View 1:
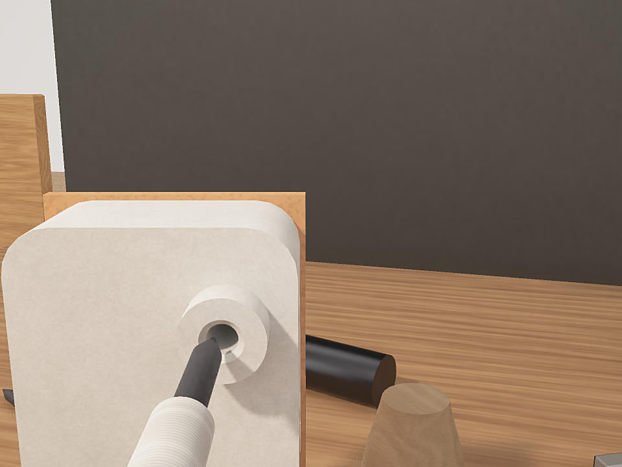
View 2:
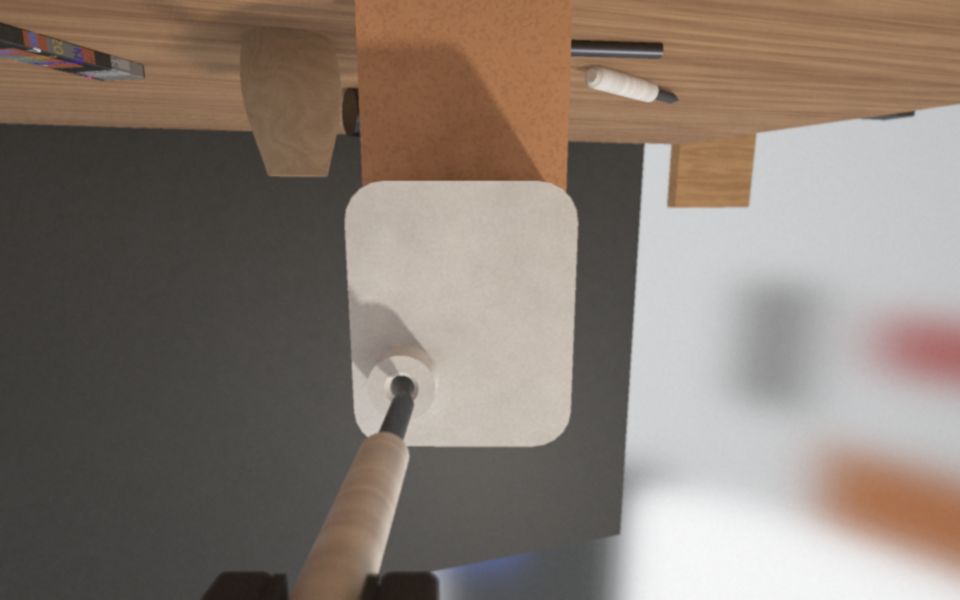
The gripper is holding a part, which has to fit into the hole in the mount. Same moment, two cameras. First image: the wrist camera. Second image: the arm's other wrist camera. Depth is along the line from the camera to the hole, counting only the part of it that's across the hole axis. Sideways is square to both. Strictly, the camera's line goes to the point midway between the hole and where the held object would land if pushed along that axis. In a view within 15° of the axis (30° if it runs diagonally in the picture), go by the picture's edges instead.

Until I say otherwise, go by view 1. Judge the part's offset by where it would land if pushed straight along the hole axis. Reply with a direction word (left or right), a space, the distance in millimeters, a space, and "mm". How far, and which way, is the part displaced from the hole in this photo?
left 1.7 mm
